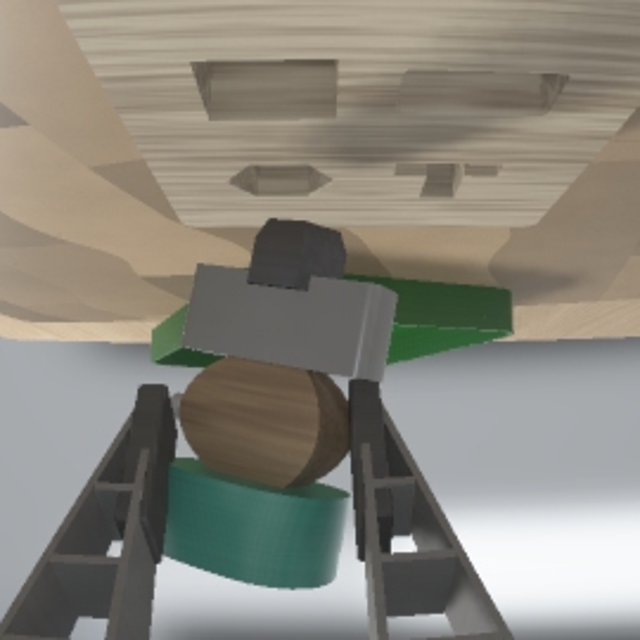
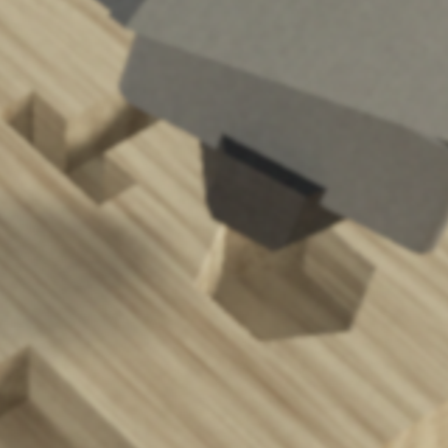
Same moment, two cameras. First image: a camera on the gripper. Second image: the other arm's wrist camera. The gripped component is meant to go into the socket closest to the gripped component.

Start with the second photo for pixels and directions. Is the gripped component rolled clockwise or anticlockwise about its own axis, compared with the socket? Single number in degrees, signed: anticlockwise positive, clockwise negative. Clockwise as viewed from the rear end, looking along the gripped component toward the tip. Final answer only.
24
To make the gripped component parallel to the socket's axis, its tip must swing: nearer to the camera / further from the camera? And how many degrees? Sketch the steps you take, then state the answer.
Tip at (266, 196)
10 mm back along its center line: (288, 145)
If it were straight, that would be at (273, 138)
The difference has a component of 3.4 px nearer to the camera
At about 5.9 px/mm, that's 3.4 / 5.9 = 0.6 mm
Its rear end leans asin(0.6 / 10) = 3° that way, so its tip points further from the camera
=> Nearer, 3°
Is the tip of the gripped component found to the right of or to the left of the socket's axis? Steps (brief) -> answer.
Tip at (266, 196), socket at (285, 275)
Gap along the axis ≈ 10.4 mm
Pushed straight in, it lands at (259, 254)
Its miss has a component of 29.2 px to the left
Scale that way ≈ 8.05 px/mm
Offset = 29.2 / 8.05 = 3.6 mm
=> Left
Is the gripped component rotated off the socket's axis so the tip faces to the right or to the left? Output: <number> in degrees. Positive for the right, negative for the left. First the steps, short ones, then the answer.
Tip at (266, 196)
10 mm back along its center line: (288, 145)
If it were straight, that would be at (273, 138)
The difference has a component of 15.5 px to the right
At about 8.44 px/mm, that's 15.5 / 8.44 = 1.8 mm
Its rear end leans asin(1.8 / 10) = 10° that way, so its tip points to the left
=> -10
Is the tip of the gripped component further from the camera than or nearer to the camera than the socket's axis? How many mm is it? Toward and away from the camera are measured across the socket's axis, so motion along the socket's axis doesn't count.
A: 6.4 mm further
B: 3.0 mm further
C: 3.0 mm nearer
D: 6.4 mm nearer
B
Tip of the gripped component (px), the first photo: (303, 228)
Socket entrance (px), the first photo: (281, 181)
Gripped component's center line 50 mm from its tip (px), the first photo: (258, 469)
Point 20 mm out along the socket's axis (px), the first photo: (279, 274)
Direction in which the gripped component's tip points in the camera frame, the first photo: [0.18, -0.97, 0.18]
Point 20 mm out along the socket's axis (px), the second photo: (301, 162)
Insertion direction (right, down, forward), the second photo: [-0.05, 0.70, 0.71]
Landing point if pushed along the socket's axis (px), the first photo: (303, 181)
